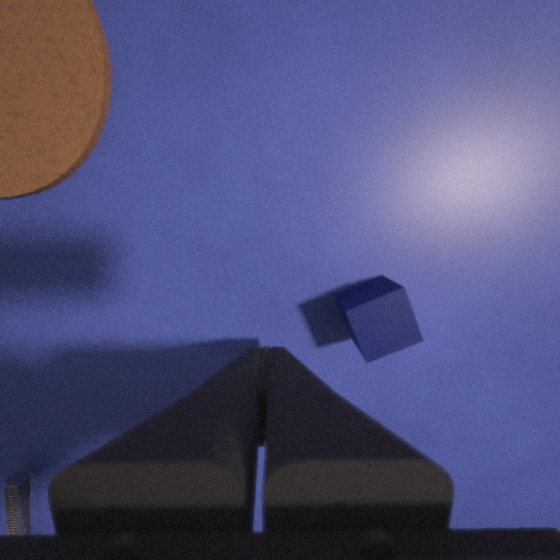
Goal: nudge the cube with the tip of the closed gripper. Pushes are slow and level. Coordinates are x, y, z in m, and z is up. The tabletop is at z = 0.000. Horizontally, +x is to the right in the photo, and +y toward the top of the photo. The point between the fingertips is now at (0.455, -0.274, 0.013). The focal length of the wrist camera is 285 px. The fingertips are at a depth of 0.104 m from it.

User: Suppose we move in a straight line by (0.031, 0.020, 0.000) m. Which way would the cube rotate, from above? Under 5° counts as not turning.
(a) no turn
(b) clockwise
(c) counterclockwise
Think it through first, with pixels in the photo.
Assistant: The push goes from (267, 368) to (354, 316).
In the photo, it goes mostly right.
The center of mass is at (374, 316). Projected to the push's height, it's at (377, 319).
The push's line passes above the center of mass.
Pushing right, above the center of mass, turns it clockwise.
Answer: b
